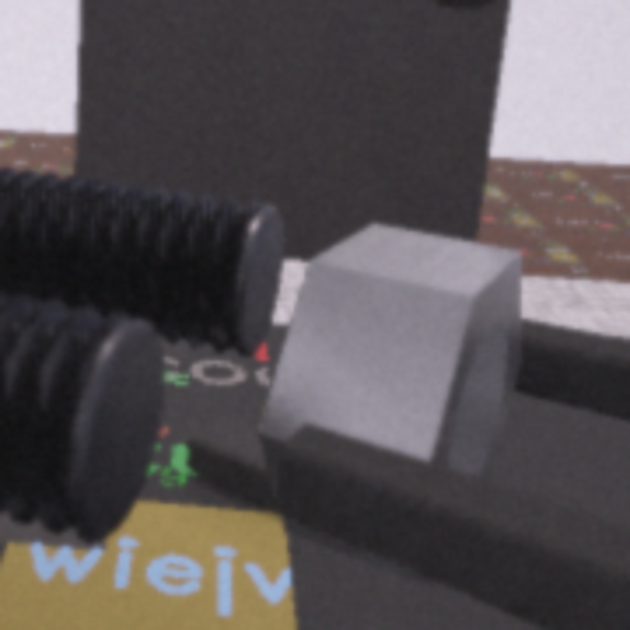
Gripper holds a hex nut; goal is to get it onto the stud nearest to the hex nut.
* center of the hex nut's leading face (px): [328, 373]
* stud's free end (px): [265, 282]
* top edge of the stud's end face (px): [277, 211]
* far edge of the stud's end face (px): [280, 287]
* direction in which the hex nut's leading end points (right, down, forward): [-0.82, -0.18, 0.54]
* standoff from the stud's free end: 12.4 mm
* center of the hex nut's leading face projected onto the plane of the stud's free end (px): [242, 356]
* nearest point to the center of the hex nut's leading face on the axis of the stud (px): [348, 296]
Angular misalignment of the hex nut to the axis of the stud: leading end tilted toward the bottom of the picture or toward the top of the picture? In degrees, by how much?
up, 4°
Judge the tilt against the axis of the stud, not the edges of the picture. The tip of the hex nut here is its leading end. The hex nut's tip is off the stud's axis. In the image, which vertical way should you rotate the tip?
Down
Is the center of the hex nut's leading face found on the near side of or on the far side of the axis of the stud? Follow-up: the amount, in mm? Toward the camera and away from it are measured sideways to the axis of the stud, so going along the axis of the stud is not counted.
Can't tell exactly from this view: somewhere between 10.0 mm to the near side and 0.0 mm. I'd look again from closer, or from another side.
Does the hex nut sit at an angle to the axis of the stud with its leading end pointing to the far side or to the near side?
far side
